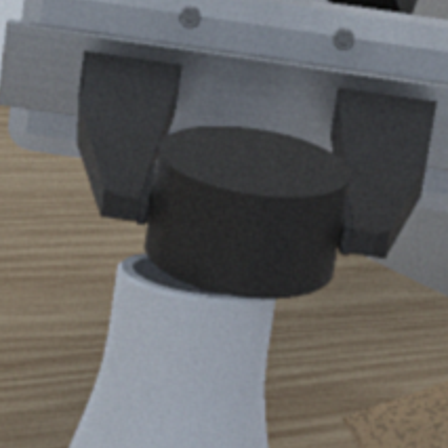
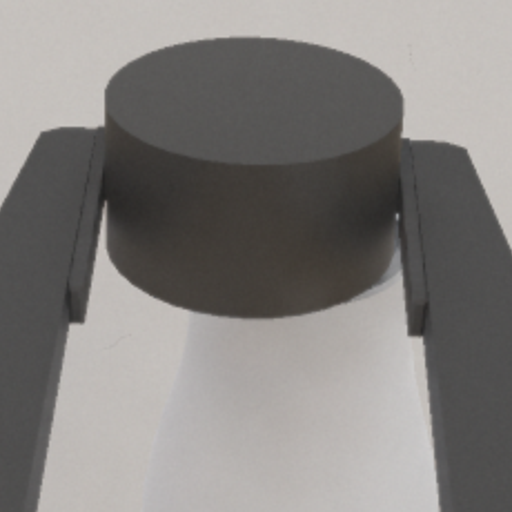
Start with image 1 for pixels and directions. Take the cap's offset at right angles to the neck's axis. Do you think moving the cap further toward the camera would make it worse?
No
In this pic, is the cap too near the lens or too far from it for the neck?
Too far
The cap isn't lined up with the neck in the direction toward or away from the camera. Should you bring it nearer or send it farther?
Nearer
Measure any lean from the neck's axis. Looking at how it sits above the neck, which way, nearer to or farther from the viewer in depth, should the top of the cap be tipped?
Away from the viewer
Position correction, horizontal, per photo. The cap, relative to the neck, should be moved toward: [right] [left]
Left
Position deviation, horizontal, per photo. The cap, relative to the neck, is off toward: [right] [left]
Right
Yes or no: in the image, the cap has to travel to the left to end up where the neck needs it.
Yes
